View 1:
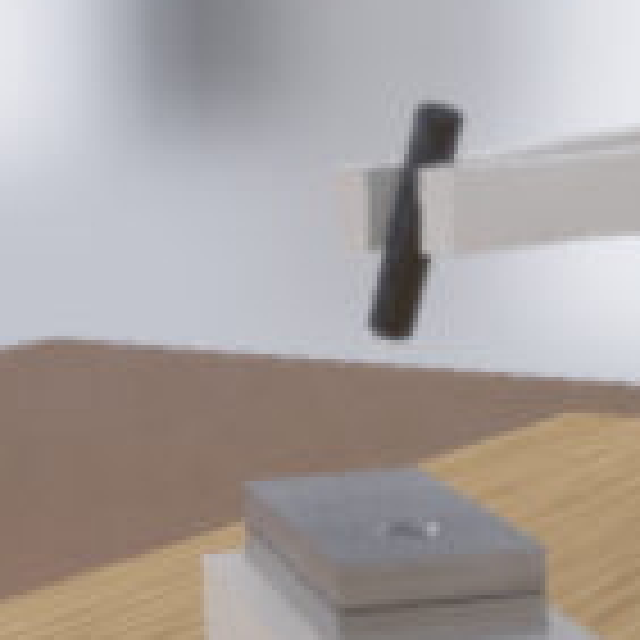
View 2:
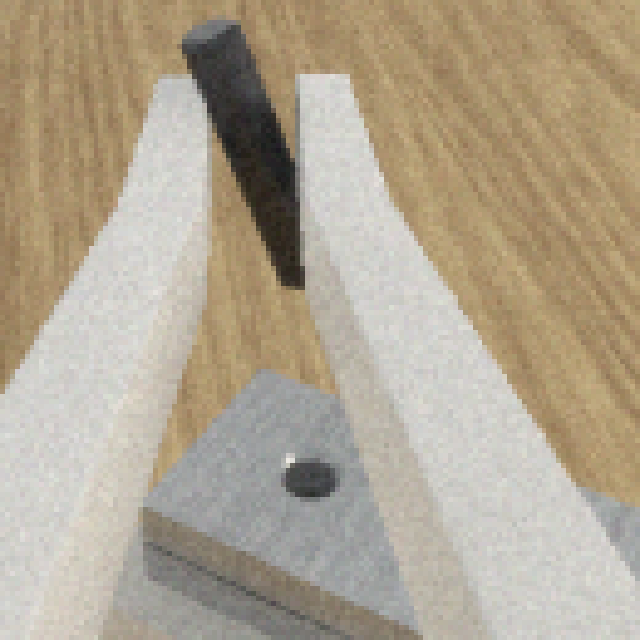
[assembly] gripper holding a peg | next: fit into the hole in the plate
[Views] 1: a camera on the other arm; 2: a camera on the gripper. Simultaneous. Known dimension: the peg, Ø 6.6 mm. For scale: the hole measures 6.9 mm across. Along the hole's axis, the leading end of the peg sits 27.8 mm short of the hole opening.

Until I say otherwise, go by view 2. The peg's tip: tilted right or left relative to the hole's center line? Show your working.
Tip at [307, 275]
30 mm back along its center line: [215, 49]
If it were straight, that would be at [308, 33]
The difference has a component of 92.6 px left
At about 9.79 px/mm, that's 92.6 / 9.79 = 9.5 mm
Its rear end leans asin(9.5 / 30) = 18° that way, so its tip points right
Answer: Right

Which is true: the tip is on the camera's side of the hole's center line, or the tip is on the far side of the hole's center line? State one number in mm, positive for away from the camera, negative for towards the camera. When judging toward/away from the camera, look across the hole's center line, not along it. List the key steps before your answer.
View 2: tip at [307, 275], hole at [310, 474]
View 1: tip at [388, 334], hole at [407, 529]
Let g be the gap along the axis, d the offset away from view 2's camera, and s the offset to the right in view 2
s ≈ -0.4 mm
In view 2 it looks 21.9 mm out along the axis: 0.71 g + 0.7 d = 21.9
In view 1 it looks 26.4 mm out along the axis: 0.97 g - 0.17 d + 0.17 s = 26.4
Solving: g = 27.8 mm, d = 3.1 mm
Answer: 3.1

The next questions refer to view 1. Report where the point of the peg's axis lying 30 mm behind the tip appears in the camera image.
[437, 124]

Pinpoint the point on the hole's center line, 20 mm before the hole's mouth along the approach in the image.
[403, 387]

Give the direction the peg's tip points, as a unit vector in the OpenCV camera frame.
[-0.19, 0.92, 0.33]

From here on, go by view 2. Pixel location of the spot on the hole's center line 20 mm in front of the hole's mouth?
[310, 346]

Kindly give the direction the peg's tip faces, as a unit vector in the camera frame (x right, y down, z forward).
[0.34, 0.82, 0.46]

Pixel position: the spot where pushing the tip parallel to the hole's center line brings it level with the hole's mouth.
[307, 457]

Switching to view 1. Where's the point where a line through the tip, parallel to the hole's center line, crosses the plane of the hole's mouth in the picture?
[394, 533]
